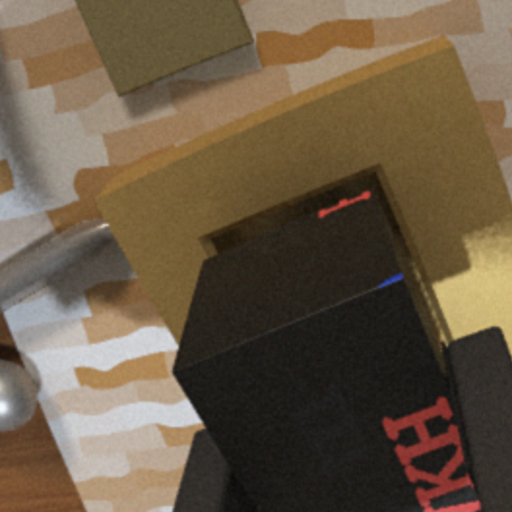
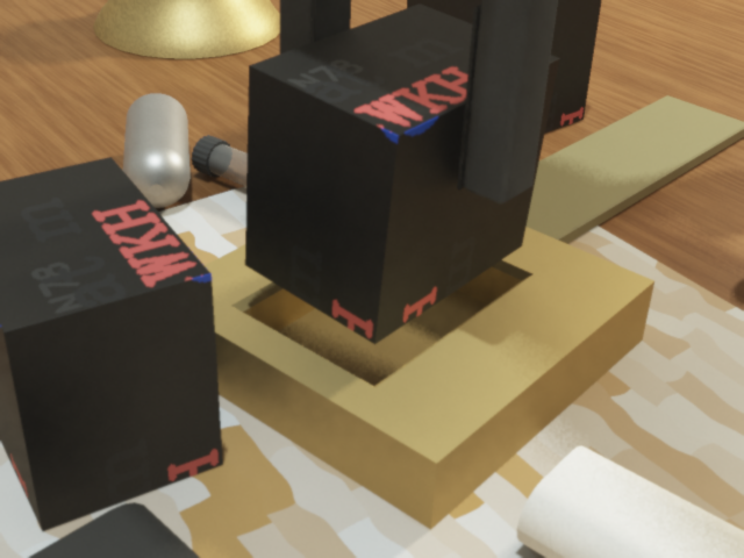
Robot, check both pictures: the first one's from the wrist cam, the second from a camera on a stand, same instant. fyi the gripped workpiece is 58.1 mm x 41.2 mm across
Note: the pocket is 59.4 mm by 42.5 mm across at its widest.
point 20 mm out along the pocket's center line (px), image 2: (390, 220)
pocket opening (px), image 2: (386, 289)
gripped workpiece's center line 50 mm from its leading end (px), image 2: (409, 69)
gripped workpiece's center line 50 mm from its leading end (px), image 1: (351, 453)
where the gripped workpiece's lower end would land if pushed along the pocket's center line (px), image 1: (338, 312)
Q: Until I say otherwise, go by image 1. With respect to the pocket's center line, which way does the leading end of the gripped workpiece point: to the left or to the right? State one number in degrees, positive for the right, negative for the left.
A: -3
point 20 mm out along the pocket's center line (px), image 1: (340, 353)
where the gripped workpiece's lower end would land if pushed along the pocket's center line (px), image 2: (386, 288)
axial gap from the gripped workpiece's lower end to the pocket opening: 9.6 mm
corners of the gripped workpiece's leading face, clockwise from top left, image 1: (203, 260), (373, 187), (460, 396), (308, 453)
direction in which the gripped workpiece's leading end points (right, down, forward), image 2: [-0.09, 0.81, 0.57]
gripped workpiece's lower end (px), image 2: (388, 255)
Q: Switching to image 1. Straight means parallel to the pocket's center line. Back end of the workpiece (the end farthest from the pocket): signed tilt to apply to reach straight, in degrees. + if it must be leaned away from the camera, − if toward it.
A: 2°
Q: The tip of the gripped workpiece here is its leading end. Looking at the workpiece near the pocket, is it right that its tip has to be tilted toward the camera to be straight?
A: Yes
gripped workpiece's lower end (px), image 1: (338, 331)
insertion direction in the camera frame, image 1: [0.03, -0.53, 0.85]
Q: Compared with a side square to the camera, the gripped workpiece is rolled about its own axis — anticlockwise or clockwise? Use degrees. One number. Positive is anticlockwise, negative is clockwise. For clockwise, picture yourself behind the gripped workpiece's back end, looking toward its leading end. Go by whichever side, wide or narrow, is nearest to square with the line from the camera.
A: 17
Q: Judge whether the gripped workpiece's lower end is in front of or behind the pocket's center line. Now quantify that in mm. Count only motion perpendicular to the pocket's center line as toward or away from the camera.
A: in front, 0.2 mm
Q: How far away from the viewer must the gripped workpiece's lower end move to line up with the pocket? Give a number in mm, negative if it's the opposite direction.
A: 0.2
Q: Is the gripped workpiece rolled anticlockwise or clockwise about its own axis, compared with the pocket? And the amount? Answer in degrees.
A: 0°
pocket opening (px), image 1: (340, 313)
